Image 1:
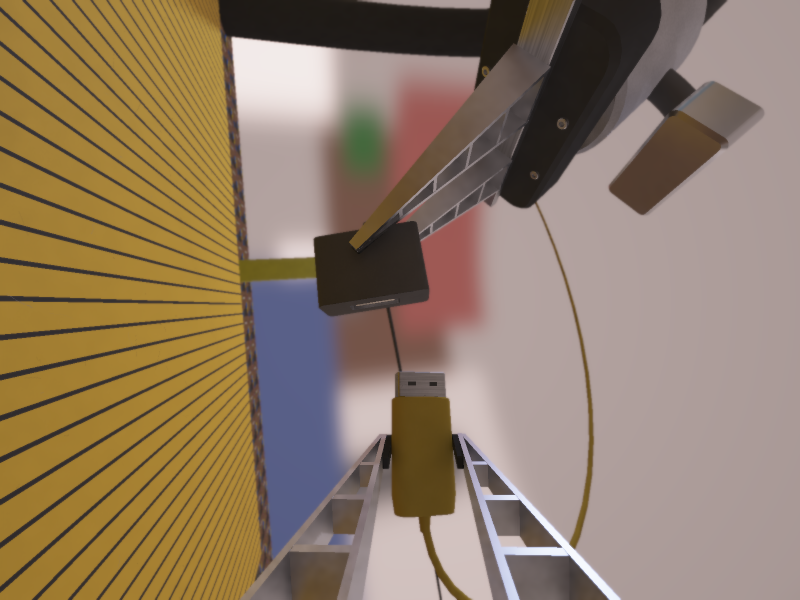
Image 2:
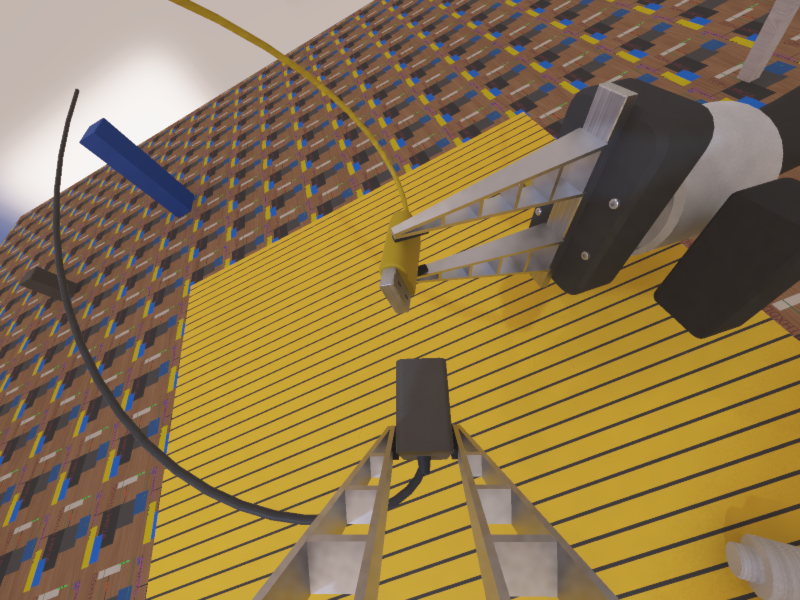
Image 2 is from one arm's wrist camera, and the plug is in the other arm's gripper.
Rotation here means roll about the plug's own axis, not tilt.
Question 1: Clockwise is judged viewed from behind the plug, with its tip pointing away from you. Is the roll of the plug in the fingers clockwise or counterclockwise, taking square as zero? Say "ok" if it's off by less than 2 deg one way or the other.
clockwise
